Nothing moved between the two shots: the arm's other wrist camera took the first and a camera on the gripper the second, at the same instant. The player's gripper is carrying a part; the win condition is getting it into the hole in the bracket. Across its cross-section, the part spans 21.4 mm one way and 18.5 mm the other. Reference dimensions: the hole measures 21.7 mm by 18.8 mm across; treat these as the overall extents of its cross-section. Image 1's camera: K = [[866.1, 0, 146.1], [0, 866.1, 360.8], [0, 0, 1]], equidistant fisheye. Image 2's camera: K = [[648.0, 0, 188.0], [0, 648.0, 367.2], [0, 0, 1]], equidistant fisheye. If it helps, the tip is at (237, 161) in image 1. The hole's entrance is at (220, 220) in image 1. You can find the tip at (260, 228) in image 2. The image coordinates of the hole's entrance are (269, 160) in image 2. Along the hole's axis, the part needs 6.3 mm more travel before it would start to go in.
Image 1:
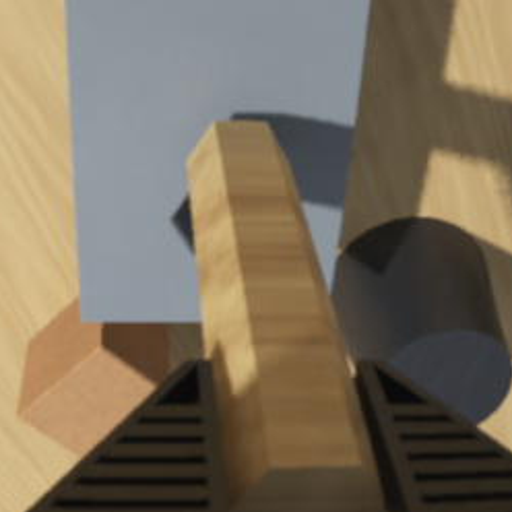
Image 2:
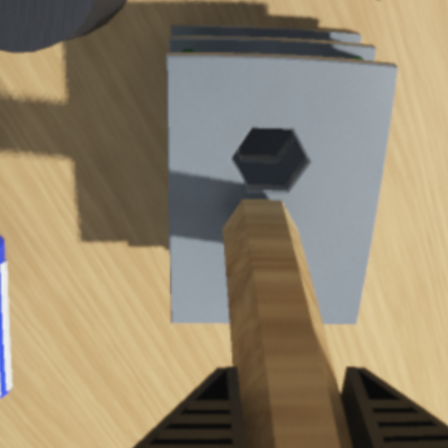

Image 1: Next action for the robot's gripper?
Move the part 5.7 mm to the left and 17.5 mm further from the camera. Then push it straight in.
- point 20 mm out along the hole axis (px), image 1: (227, 270)
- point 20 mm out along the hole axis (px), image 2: (278, 191)
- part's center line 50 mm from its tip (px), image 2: (279, 339)
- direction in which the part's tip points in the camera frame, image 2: [0.01, -0.65, 0.76]
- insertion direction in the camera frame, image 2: [0.00, -0.65, 0.76]
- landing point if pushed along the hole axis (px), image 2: (258, 218)
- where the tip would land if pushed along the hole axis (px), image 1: (235, 147)

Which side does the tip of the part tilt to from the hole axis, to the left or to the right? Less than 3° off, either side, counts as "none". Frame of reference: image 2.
none

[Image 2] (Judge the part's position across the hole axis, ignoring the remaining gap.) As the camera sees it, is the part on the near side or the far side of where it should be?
the far side
